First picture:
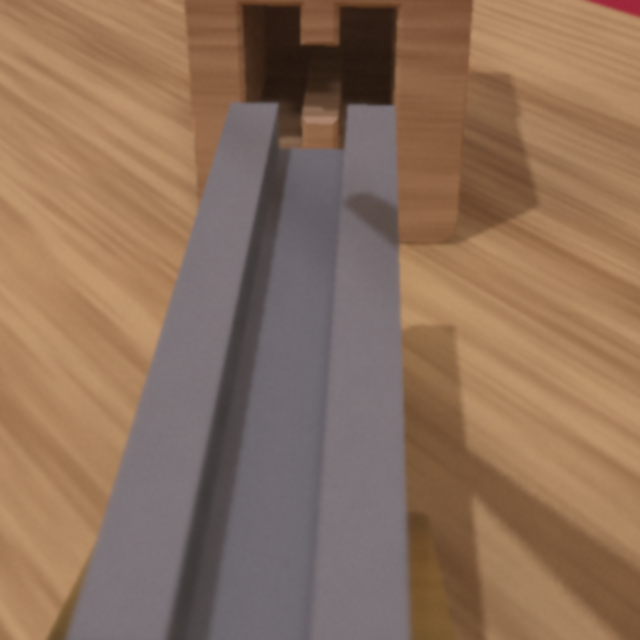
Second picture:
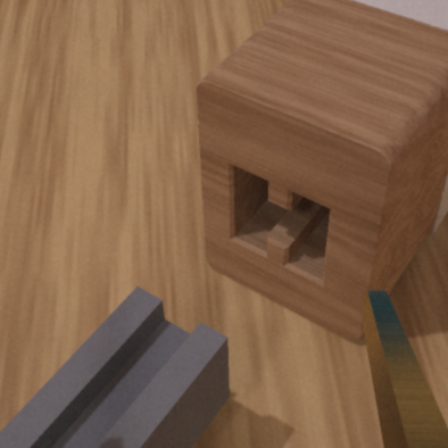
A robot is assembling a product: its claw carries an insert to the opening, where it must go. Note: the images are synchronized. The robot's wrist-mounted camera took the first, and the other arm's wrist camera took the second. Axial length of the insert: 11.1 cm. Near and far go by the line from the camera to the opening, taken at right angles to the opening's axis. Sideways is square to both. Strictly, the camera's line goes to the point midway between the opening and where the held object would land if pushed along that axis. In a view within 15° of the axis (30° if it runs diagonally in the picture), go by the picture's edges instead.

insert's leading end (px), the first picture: [313, 180]
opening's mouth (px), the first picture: [319, 83]
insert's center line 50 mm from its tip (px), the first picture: [293, 346]
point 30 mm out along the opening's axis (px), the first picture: [311, 143]
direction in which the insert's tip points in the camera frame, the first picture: [0.02, -0.55, 0.83]
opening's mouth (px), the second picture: [276, 225]
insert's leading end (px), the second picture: [184, 342]
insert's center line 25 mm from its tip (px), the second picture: [117, 422]
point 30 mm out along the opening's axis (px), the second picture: [214, 300]
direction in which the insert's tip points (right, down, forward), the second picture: [0.57, -0.59, 0.57]
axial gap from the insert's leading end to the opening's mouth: 43.9 mm
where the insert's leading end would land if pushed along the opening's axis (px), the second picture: [279, 228]
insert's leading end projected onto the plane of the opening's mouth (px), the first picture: [324, 85]
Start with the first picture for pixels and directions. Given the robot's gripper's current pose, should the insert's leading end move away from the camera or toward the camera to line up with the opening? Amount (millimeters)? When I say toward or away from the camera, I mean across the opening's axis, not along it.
toward, 0.3 mm
